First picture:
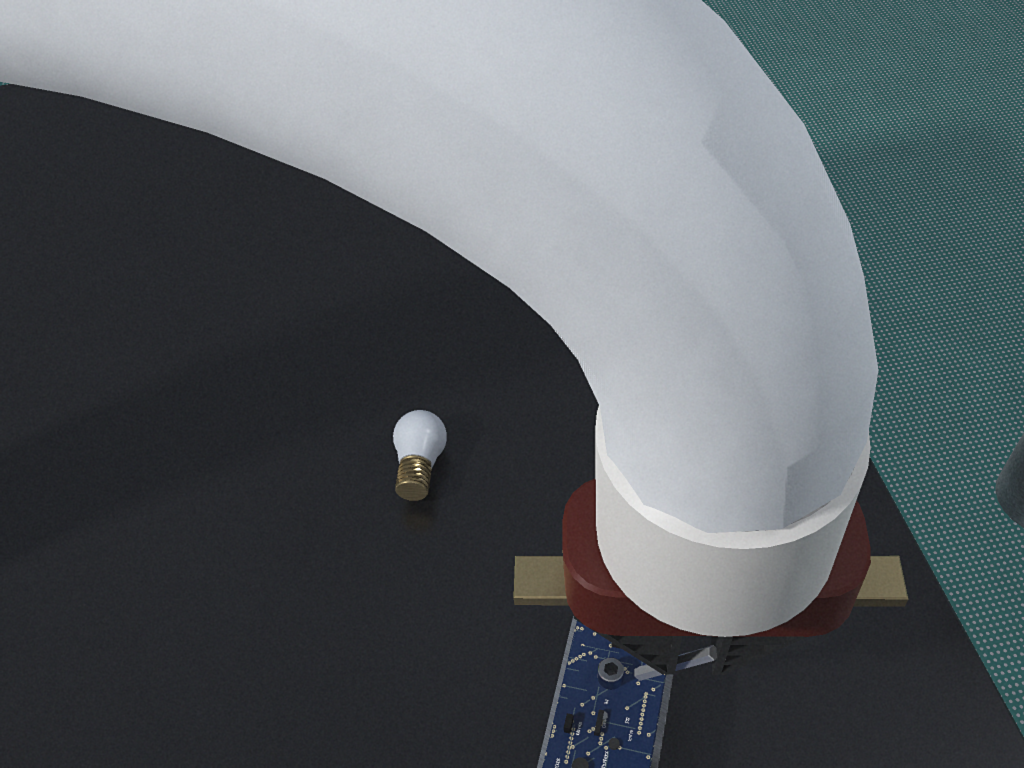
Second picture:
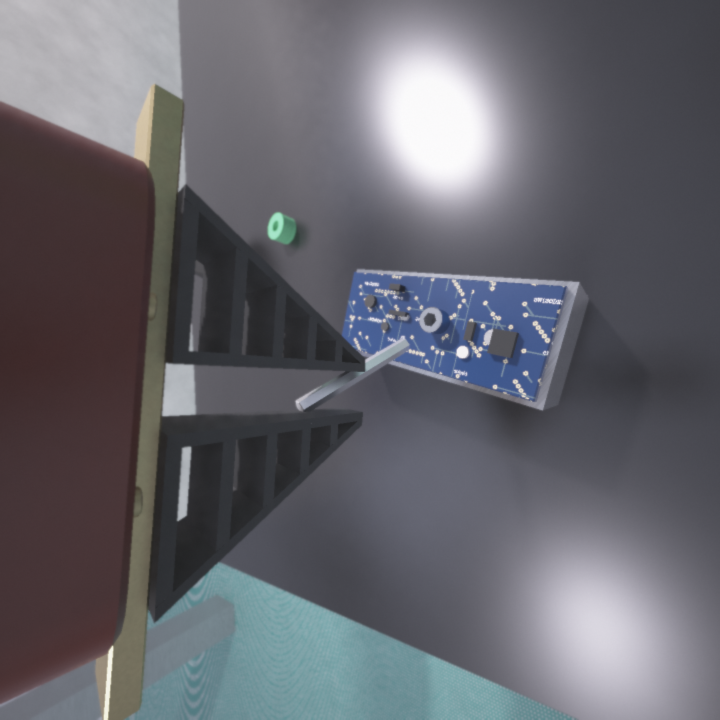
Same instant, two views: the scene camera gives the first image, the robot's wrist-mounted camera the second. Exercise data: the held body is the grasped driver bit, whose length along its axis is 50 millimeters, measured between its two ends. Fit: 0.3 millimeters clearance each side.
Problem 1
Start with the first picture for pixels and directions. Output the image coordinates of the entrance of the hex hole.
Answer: (610, 668)
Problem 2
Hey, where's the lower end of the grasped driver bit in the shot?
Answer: (639, 673)
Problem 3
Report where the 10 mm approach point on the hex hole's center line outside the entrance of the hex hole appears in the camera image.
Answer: (611, 657)
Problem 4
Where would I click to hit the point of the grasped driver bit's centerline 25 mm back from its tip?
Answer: (674, 663)
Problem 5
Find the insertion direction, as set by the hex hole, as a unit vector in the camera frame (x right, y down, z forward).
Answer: [0.05, 0.66, 0.75]
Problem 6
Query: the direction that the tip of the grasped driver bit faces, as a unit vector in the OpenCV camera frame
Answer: [-0.43, 0.37, 0.82]
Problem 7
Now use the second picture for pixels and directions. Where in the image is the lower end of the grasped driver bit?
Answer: (405, 344)
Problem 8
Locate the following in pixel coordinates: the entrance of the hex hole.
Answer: (429, 319)
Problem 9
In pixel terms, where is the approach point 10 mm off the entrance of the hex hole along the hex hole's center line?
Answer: (417, 315)
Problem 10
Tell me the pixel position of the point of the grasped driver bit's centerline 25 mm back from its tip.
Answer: (358, 372)
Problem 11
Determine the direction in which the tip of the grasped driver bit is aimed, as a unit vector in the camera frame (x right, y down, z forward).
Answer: [0.76, -0.44, 0.48]
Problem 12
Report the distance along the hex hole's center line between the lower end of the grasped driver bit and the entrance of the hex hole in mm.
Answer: 8.3 mm
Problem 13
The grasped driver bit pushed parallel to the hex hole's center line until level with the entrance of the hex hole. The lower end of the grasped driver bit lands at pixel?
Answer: (416, 345)
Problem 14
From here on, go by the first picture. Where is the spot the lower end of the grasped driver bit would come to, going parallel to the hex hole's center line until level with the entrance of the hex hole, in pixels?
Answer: (638, 683)
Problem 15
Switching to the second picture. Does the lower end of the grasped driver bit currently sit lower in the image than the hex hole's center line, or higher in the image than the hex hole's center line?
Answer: lower
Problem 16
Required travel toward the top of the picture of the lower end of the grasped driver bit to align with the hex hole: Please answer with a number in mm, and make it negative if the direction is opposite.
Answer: 11.9
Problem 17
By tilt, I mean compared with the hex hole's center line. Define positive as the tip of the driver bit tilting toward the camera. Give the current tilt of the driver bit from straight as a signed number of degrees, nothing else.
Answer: 9
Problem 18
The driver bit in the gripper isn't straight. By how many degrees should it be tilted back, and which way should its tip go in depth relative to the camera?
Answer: 9°, tip away from the camera
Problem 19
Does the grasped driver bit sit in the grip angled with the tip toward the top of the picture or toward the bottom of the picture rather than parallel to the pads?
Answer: up
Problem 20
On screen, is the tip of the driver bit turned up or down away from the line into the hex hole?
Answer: up
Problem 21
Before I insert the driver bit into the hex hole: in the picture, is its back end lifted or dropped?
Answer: Dropped
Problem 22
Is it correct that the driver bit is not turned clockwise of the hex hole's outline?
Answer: Yes
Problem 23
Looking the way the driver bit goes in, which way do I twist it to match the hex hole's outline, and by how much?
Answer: Clockwise, 12°
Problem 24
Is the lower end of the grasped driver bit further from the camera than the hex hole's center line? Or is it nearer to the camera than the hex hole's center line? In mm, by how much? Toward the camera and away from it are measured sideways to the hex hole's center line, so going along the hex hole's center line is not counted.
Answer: 3.5 mm further
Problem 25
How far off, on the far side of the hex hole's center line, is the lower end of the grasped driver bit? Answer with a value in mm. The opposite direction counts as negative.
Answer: 3.5
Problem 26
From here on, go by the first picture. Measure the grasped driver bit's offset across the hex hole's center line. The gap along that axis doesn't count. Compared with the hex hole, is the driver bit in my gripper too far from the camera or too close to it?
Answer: It's too close to the camera.
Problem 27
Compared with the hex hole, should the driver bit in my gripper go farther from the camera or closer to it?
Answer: It should go farther from the camera.
